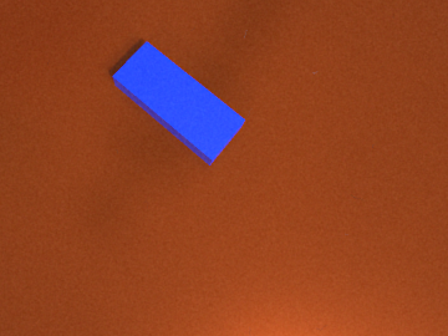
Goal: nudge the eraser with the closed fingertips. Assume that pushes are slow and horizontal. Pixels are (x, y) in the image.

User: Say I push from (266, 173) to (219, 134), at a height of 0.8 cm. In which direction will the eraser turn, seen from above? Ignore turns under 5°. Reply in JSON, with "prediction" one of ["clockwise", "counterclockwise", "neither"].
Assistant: {"prediction": "neither"}
